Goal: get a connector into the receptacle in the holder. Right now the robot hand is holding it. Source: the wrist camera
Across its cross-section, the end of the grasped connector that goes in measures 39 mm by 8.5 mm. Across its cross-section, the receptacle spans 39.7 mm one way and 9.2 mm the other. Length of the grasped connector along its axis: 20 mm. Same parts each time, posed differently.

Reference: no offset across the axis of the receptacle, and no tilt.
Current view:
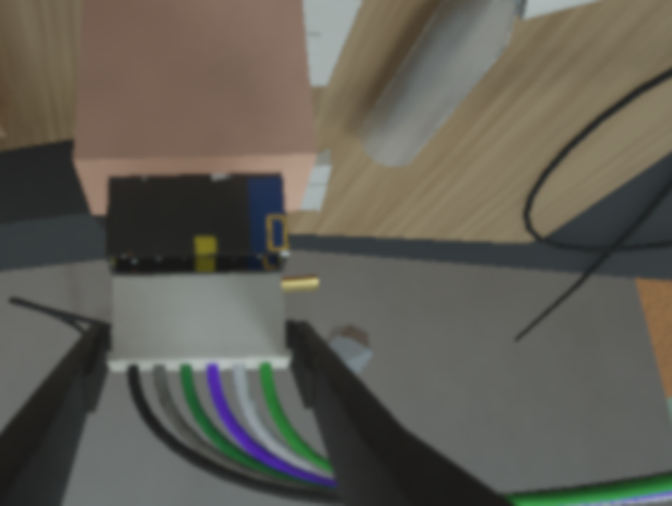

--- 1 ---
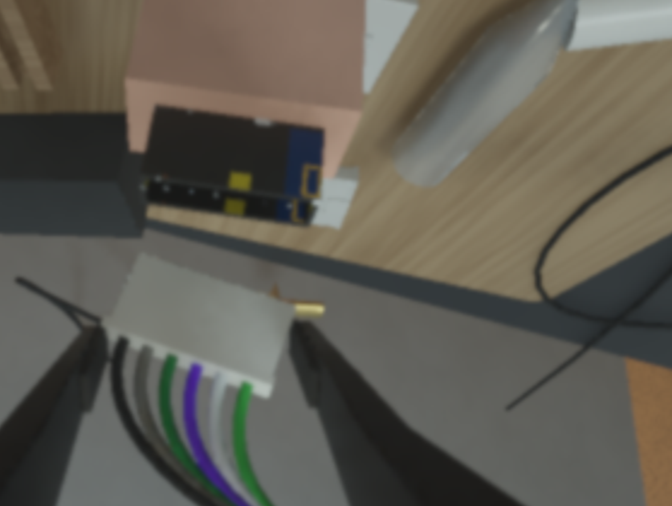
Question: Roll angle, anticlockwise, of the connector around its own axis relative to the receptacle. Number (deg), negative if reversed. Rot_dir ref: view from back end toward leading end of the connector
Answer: 4

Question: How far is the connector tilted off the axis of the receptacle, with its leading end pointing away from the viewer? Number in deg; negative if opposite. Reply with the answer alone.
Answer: 0
